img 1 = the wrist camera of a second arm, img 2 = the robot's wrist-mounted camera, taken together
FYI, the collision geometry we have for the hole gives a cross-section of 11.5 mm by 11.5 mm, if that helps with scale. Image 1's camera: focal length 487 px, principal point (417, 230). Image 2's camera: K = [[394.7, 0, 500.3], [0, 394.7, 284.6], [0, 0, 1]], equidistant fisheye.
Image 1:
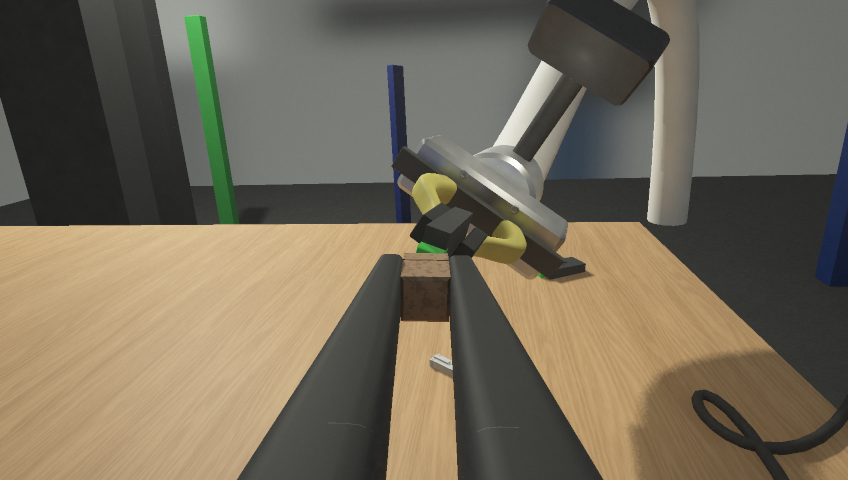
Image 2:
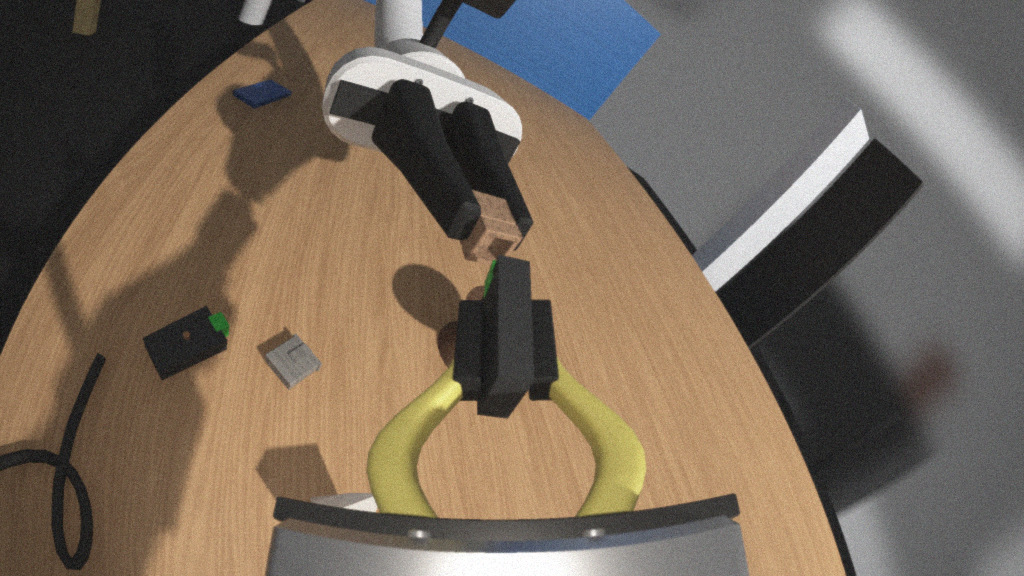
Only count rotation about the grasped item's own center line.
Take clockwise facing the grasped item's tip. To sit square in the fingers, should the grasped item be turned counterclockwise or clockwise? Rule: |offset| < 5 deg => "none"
clockwise

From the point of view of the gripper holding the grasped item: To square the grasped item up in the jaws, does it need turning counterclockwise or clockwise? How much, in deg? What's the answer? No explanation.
counterclockwise, 17.0 deg

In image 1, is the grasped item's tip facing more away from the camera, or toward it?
toward

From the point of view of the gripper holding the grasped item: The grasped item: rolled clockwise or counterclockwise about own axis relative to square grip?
clockwise

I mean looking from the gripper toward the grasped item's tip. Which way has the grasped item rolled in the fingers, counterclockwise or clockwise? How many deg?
clockwise, 17.0 deg
